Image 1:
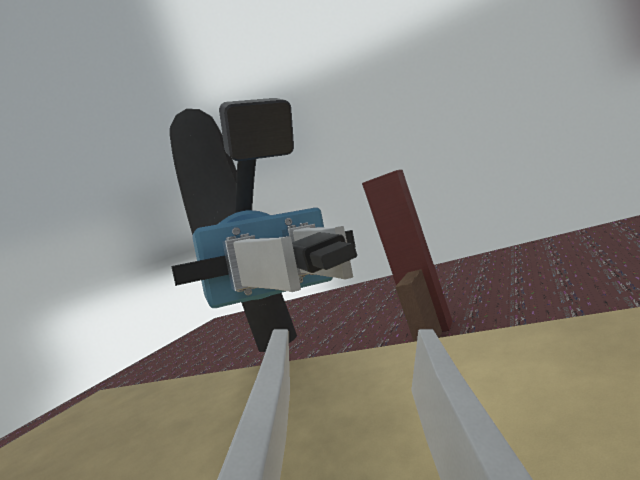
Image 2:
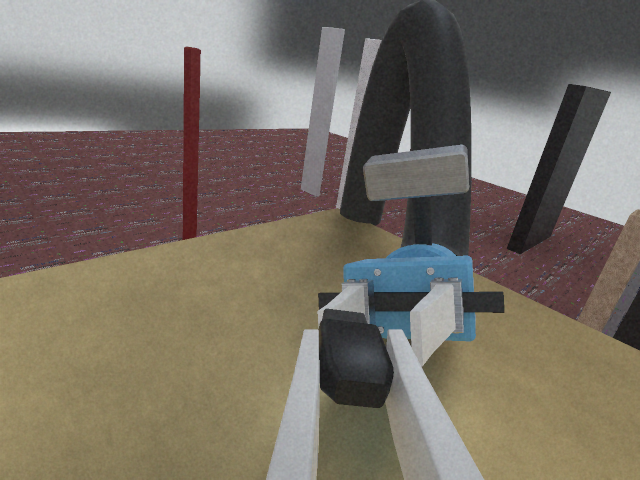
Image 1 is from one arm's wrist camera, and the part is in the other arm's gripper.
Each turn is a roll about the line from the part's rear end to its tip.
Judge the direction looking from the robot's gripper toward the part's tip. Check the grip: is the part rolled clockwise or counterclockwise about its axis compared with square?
clockwise
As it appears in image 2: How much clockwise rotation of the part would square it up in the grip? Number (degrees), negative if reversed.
-9
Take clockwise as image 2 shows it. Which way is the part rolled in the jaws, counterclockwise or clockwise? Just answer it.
clockwise
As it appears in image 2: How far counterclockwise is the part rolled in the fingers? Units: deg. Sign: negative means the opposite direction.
-9
